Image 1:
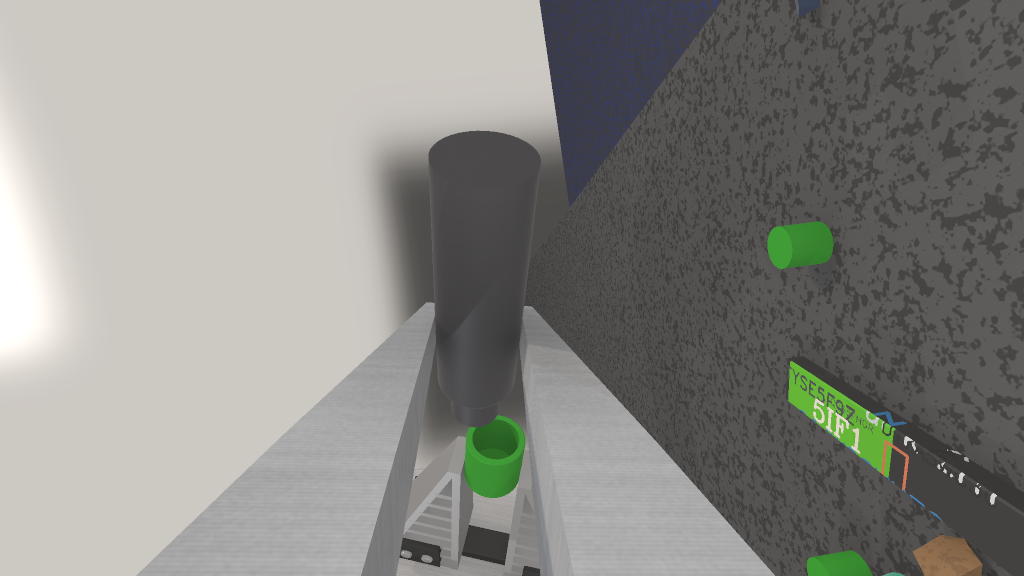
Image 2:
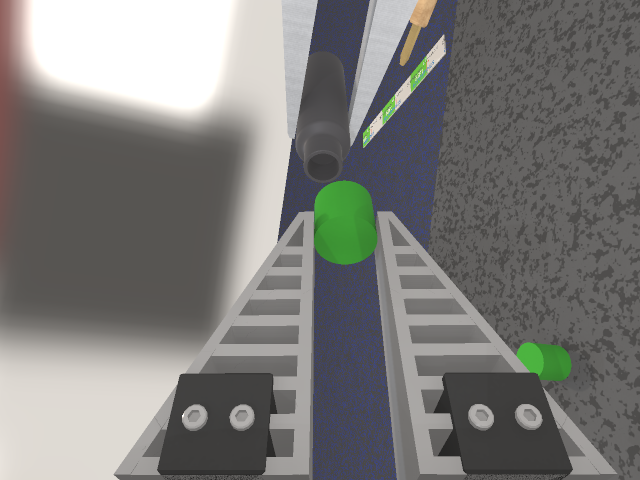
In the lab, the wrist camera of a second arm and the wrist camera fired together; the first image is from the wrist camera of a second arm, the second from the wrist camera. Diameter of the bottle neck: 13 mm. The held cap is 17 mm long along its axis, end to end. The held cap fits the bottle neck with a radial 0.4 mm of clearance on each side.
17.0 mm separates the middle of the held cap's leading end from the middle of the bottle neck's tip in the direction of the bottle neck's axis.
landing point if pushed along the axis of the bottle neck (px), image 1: (498, 405)
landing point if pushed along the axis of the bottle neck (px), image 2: (341, 172)
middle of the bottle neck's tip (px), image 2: (323, 167)
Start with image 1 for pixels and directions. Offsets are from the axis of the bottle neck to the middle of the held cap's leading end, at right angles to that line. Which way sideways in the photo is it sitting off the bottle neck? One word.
right
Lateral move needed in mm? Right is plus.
-6.3 mm
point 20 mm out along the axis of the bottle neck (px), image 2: (323, 205)
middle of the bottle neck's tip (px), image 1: (475, 406)
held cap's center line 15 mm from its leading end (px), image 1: (492, 467)
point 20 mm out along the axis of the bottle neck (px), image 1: (473, 446)
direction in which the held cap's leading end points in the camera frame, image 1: [0.08, -0.77, -0.63]
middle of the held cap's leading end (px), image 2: (343, 204)
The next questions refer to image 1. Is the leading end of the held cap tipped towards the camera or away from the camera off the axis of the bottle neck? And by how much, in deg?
away, 4.2°
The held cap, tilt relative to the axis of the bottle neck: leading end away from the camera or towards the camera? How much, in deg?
away, 4.2°
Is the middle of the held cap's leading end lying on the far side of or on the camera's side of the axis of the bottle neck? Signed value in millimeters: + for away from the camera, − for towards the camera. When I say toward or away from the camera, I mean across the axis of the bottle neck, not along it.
1.0
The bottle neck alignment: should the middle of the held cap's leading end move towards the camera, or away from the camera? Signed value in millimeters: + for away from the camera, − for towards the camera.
-1.0
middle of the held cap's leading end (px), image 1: (495, 438)
